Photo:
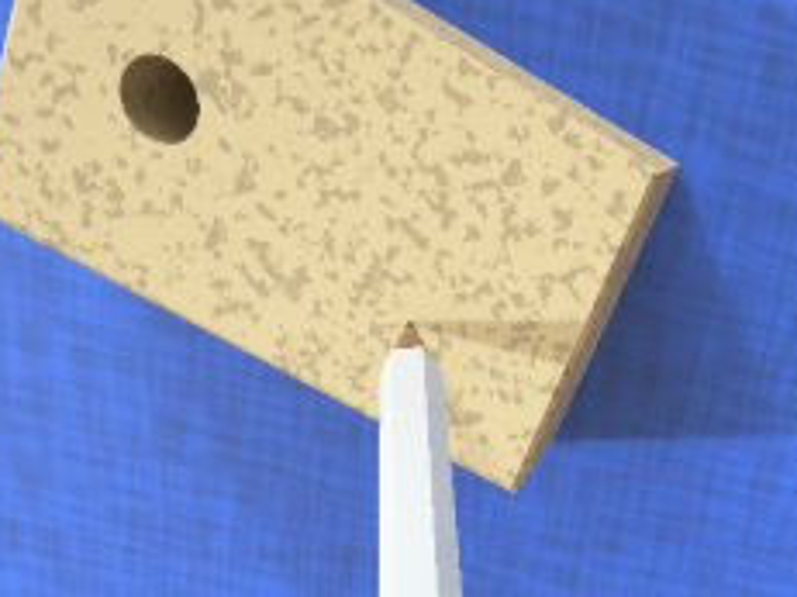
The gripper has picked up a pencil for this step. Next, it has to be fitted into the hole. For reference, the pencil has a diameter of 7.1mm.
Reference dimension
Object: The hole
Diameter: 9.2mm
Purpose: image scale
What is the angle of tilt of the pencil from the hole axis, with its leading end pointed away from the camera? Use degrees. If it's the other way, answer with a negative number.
+11

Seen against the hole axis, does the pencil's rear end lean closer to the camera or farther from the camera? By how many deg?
closer, 11 deg

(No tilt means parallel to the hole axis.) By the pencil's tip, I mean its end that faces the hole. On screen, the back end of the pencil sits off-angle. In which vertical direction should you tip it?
Up

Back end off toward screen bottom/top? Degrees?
Toward screen bottom, 15°

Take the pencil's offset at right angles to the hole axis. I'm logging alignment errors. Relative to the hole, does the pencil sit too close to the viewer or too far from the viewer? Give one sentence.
It sits too close to the viewer.

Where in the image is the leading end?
[409, 323]

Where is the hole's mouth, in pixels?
[159, 99]

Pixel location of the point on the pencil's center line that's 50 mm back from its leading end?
[417, 519]

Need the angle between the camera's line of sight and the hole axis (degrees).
23 deg

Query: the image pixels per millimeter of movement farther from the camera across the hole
8.3

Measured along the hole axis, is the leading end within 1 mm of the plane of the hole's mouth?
yes

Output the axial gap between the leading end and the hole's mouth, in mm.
0 mm

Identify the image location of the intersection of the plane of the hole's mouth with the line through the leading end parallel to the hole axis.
[410, 323]

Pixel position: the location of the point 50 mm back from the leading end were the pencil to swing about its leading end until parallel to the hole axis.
[266, 401]

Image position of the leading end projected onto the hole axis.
[158, 99]
